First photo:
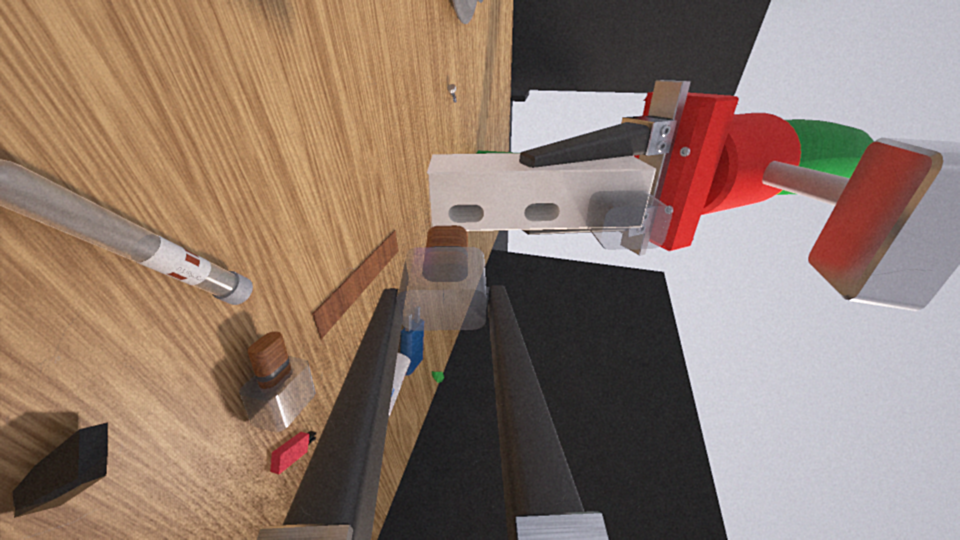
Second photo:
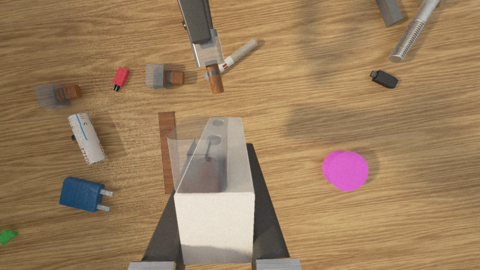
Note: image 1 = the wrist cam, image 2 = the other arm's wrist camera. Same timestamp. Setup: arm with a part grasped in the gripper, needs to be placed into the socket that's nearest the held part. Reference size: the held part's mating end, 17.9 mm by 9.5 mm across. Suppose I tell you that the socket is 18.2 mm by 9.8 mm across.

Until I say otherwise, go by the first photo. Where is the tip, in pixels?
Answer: (447, 233)
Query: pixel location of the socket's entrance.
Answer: (466, 213)
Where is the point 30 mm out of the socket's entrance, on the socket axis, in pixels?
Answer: (467, 239)
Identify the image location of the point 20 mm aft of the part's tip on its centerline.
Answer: (445, 263)
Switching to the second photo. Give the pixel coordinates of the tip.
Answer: (218, 92)
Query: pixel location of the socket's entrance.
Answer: (218, 122)
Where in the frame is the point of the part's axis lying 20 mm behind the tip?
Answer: (212, 68)
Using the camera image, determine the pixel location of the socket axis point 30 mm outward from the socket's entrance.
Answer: (217, 87)
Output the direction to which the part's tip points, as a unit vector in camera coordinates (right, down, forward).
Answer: [0.21, 0.92, 0.32]
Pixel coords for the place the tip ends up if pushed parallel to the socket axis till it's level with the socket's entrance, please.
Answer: (219, 119)
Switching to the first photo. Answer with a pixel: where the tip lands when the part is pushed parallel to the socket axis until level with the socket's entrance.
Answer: (449, 213)
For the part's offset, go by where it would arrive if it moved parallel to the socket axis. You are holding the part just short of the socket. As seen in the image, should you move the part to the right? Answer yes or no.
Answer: Yes
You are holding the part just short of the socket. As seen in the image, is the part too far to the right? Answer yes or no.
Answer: No
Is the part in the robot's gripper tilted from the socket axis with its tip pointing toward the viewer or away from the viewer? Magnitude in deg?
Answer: Toward, 12°
